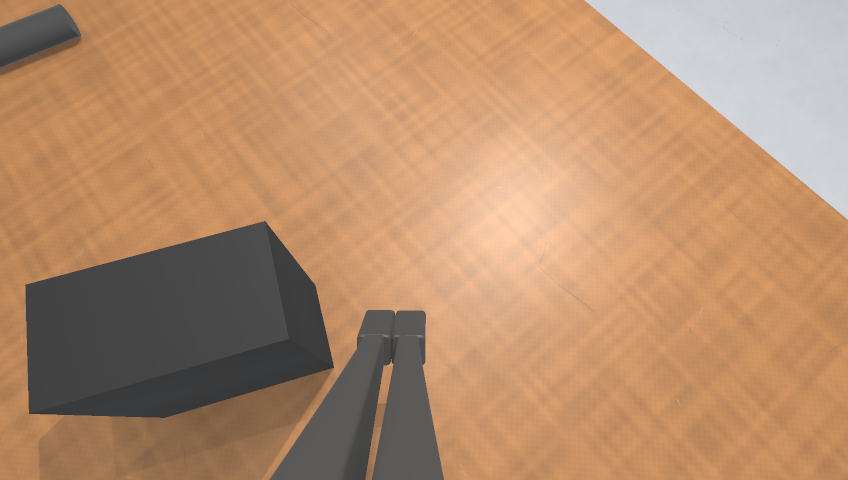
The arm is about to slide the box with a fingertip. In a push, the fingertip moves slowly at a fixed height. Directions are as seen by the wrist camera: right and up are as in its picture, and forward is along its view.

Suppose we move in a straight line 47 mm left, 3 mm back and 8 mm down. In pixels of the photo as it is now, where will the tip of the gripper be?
[251, 350]

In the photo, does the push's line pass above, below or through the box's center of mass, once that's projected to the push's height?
Below it

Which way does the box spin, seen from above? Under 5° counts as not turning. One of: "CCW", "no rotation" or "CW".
CW

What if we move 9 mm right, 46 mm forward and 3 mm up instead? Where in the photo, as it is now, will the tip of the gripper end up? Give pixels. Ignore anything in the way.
[424, 298]

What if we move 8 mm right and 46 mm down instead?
[420, 462]
